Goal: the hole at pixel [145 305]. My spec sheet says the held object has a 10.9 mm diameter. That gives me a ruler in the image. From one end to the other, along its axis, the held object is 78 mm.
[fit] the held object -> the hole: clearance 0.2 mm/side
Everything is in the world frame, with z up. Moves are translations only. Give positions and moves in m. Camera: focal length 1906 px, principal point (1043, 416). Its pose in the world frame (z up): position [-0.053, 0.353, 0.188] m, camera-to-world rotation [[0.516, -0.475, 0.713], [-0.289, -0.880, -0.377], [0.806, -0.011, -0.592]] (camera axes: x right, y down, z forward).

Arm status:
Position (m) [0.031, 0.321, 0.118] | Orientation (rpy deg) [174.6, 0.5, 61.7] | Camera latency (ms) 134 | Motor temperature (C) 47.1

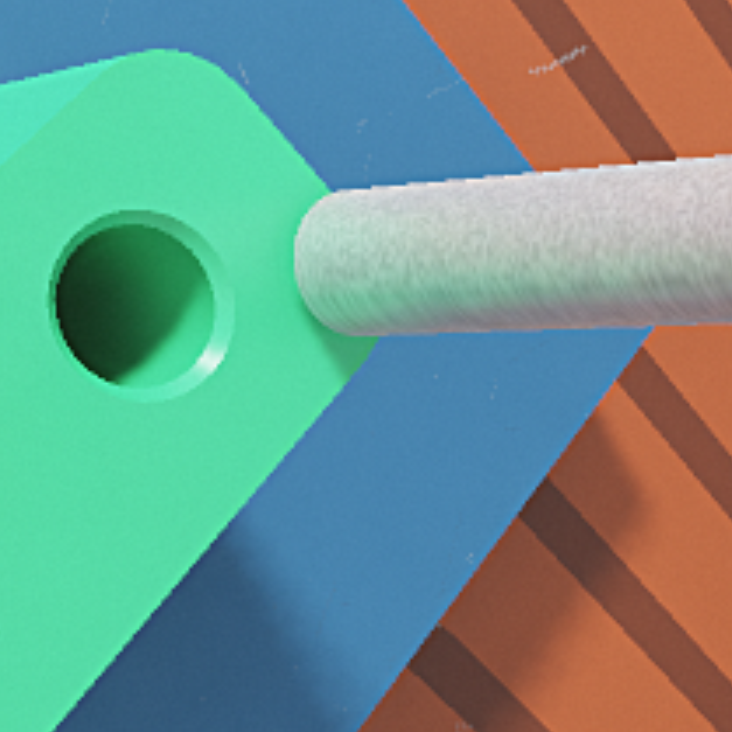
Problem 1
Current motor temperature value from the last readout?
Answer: 47.1 C
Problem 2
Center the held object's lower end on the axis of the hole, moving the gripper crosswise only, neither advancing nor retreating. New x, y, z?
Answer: [0.015, 0.325, 0.118]
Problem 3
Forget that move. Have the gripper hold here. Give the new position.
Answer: [0.031, 0.321, 0.118]
